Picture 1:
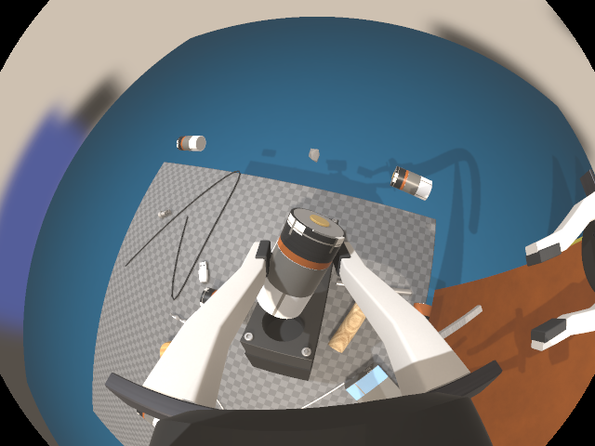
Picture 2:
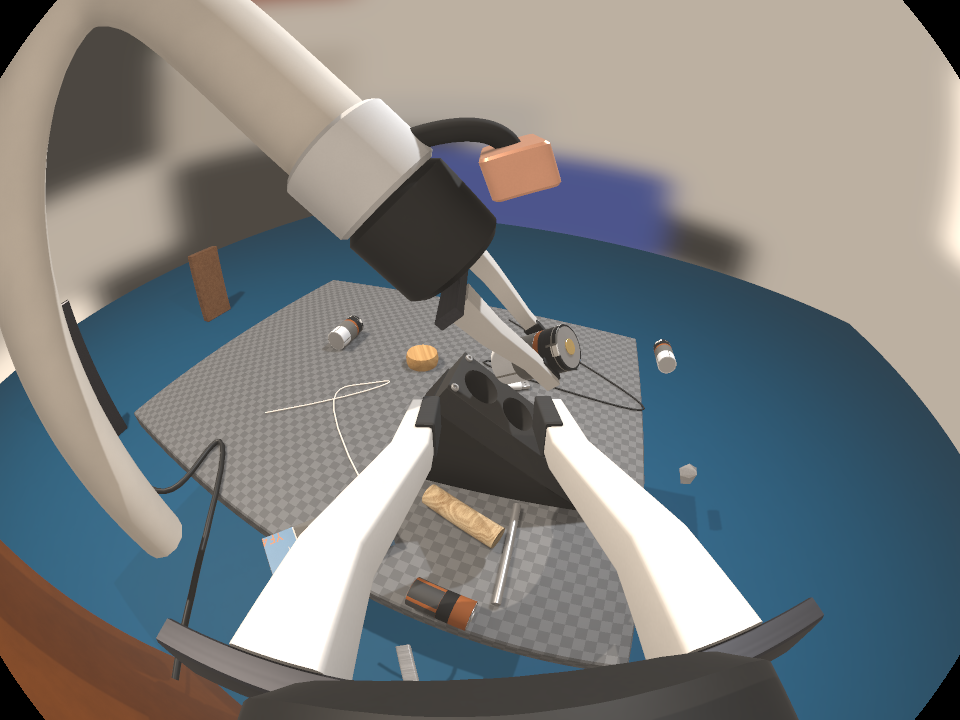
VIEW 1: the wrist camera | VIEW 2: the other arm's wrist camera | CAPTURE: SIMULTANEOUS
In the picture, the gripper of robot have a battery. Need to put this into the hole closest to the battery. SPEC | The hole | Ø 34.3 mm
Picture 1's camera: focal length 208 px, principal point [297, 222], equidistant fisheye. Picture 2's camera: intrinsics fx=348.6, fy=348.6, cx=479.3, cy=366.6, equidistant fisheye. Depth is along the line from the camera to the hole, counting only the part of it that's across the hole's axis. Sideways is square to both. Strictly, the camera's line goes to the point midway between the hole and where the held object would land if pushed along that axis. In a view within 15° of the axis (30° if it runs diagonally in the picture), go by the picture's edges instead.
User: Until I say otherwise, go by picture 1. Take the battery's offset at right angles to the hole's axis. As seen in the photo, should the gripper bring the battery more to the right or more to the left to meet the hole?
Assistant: It should bring it more to the right.

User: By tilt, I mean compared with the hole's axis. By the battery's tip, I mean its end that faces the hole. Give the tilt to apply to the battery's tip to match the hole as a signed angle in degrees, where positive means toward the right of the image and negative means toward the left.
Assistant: +23°

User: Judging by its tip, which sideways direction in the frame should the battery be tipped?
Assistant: Right

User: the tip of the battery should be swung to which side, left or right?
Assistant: right

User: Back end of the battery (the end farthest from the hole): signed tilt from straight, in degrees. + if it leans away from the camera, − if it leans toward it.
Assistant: 10°

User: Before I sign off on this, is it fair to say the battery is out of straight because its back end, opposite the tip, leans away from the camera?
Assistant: Yes
